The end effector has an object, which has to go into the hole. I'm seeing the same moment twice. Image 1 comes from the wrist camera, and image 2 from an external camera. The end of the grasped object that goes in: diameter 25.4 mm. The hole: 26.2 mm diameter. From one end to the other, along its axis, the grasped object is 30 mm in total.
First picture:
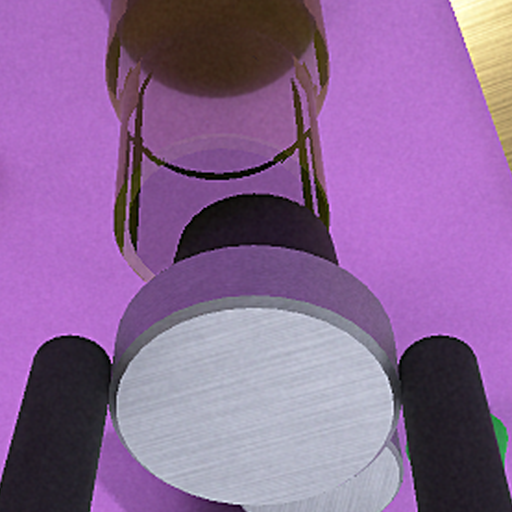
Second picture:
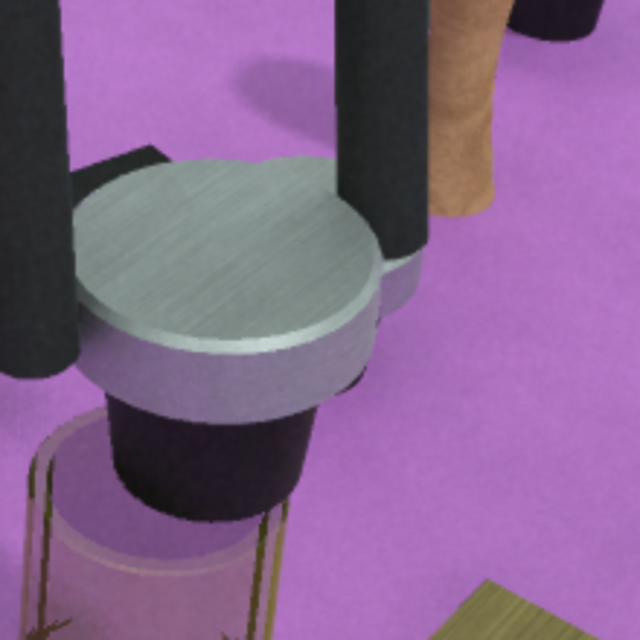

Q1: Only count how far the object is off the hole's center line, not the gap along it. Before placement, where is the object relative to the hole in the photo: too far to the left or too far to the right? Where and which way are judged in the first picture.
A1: It's too far to the right.
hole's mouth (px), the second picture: [159, 481]
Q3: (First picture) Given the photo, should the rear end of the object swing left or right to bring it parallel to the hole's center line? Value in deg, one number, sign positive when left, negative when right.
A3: -2
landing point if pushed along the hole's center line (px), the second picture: [205, 483]
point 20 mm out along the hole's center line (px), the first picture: [224, 321]
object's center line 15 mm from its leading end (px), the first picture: [255, 329]
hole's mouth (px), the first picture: [222, 226]
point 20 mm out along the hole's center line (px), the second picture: [172, 342]
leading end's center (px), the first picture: [255, 257]
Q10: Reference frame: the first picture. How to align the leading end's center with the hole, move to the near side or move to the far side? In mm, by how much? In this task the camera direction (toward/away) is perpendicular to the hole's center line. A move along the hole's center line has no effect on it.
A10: near side, 2.7 mm
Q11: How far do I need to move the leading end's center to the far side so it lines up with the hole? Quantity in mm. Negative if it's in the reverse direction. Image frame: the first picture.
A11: -2.7
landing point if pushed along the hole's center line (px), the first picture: [254, 239]
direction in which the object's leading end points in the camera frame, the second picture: [-0.04, 0.87, 0.48]
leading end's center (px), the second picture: [207, 457]
